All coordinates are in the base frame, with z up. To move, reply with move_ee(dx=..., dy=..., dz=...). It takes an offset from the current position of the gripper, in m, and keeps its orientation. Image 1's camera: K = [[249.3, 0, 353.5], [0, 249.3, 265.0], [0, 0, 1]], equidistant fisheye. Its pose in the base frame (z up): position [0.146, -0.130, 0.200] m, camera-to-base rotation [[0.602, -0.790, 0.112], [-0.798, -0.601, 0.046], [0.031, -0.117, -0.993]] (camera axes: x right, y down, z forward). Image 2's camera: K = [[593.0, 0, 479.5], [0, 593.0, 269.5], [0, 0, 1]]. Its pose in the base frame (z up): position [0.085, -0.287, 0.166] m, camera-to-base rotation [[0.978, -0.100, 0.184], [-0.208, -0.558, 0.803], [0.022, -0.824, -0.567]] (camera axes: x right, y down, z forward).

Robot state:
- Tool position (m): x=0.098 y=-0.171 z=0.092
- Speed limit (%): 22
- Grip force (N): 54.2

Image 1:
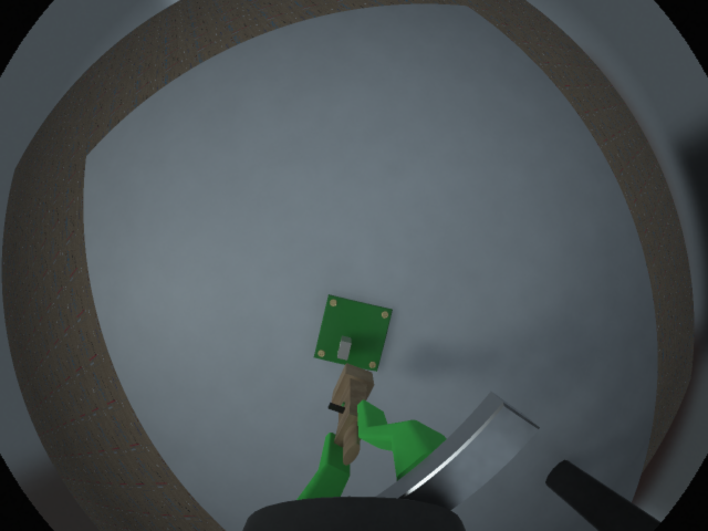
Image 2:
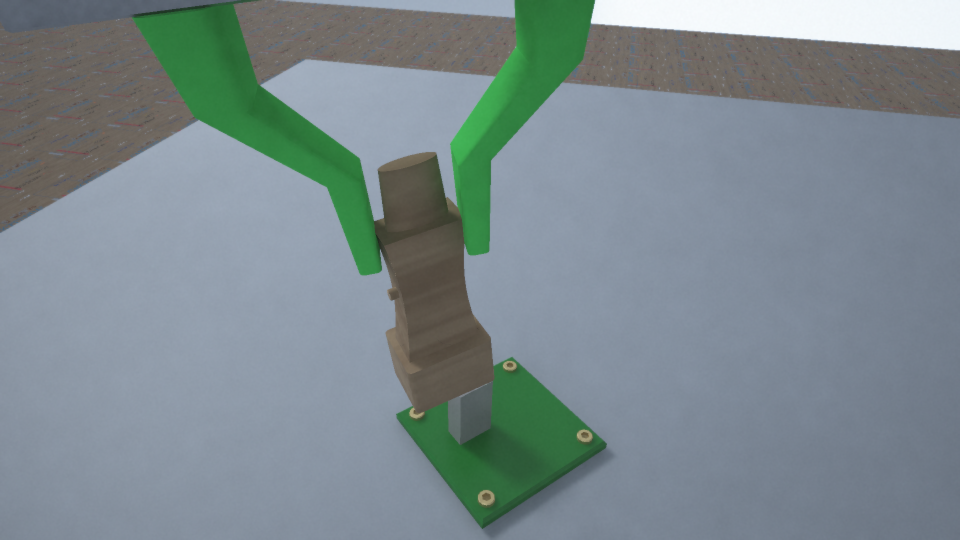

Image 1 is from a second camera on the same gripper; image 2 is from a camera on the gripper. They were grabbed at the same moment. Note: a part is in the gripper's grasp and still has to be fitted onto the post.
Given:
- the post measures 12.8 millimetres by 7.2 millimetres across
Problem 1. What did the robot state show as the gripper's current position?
x=0.098 y=-0.171 z=0.092
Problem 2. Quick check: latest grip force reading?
54.2 N
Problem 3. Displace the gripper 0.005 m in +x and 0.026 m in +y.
move_ee(dx=0.005, dy=0.026, dz=0.000)
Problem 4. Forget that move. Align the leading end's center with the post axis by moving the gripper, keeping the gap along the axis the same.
move_ee(dx=0.011, dy=0.015, dz=0.000)
